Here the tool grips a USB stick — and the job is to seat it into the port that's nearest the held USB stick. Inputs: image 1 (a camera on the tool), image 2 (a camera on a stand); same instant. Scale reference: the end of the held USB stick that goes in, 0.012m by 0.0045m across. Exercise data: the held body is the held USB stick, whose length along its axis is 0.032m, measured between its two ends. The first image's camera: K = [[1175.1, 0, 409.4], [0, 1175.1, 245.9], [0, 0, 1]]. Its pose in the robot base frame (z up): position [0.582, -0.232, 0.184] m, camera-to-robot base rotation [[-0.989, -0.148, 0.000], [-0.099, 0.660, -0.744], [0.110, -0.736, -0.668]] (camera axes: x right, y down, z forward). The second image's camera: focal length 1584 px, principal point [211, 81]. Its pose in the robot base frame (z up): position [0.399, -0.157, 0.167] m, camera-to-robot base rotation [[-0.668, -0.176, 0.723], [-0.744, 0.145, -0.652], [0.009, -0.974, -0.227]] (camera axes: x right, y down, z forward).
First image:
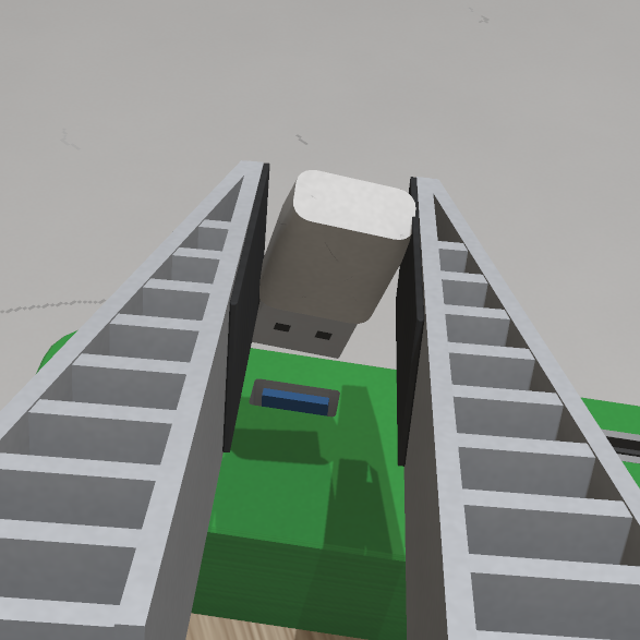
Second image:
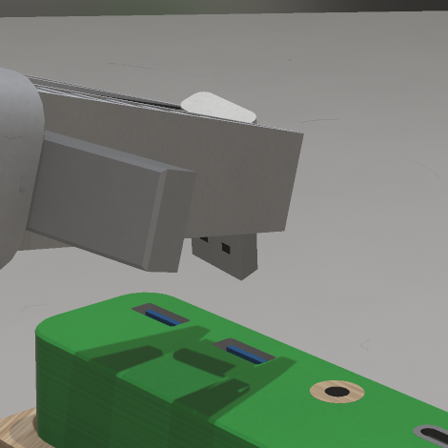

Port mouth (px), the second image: [243, 350]
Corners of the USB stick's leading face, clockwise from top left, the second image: [191, 254], [208, 242], [258, 269], [241, 282]
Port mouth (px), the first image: [294, 397]

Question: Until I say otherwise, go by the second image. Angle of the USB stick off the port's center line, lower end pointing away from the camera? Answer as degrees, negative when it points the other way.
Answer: 18

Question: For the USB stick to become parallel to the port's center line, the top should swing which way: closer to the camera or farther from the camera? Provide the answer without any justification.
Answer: Farther
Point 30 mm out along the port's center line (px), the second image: [245, 192]
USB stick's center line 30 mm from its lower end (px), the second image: [218, 120]
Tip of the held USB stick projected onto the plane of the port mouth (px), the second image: [223, 358]

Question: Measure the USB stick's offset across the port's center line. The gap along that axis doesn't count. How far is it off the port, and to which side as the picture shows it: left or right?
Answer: 4 mm to the left
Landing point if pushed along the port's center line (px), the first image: [289, 424]

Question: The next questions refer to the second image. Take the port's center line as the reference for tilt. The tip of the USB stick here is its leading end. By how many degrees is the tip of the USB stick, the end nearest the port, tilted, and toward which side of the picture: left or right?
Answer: 2° to the right

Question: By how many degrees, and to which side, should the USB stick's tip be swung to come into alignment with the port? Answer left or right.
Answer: 2 degrees, left
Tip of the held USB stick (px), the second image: [224, 262]
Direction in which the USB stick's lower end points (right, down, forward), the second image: [0.04, 0.85, 0.52]
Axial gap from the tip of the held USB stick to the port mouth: 18 mm

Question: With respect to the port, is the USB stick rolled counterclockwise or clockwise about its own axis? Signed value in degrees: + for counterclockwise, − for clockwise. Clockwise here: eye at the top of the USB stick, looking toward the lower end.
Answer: 5

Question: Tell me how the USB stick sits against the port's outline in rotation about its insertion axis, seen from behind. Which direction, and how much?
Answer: Counterclockwise, 5 degrees
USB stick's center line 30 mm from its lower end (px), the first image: [351, 213]
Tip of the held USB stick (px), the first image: [295, 335]

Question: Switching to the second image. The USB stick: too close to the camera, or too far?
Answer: Too close

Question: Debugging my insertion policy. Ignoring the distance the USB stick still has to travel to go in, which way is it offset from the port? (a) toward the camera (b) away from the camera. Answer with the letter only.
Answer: a
